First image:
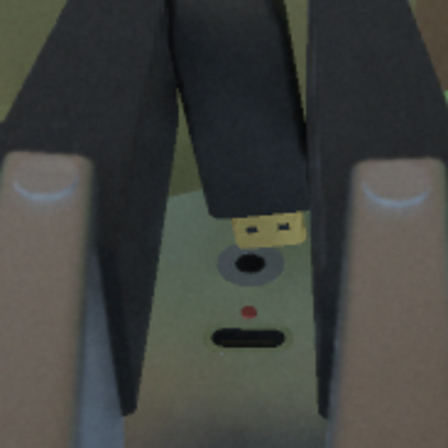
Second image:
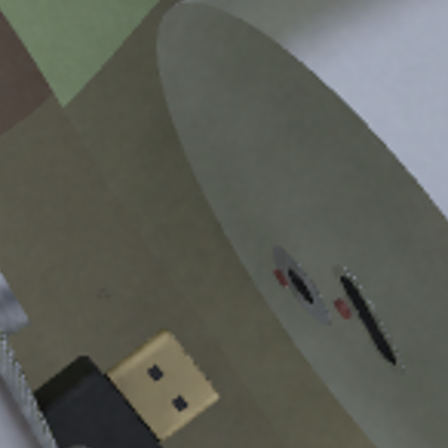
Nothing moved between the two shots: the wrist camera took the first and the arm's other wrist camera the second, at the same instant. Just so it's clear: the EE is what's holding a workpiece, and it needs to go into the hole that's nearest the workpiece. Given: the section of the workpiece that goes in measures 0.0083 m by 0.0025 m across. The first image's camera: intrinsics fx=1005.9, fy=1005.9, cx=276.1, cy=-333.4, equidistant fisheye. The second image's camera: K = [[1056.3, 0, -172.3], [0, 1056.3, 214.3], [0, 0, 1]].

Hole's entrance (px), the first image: (248, 338)
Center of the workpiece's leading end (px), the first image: (271, 240)
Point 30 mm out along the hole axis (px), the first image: (243, 158)
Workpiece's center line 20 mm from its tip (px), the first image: (244, 111)
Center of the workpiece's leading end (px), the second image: (193, 361)
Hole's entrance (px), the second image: (368, 319)
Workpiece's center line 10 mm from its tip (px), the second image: (104, 429)
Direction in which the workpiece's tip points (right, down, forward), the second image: [0.77, -0.63, -0.10]
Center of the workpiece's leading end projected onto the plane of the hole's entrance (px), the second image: (334, 282)
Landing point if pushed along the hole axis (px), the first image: (272, 318)
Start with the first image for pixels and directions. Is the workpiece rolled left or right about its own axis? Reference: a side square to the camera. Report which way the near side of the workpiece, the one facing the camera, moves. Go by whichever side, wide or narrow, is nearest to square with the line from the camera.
Left
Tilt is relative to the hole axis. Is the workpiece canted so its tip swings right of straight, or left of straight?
Right
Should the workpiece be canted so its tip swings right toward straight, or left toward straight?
Left
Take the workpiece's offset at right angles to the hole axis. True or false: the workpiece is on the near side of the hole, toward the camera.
False
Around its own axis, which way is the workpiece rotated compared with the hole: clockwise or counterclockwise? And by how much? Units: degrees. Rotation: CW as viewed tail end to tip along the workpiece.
0°
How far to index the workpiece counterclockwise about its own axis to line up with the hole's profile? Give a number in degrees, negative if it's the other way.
0
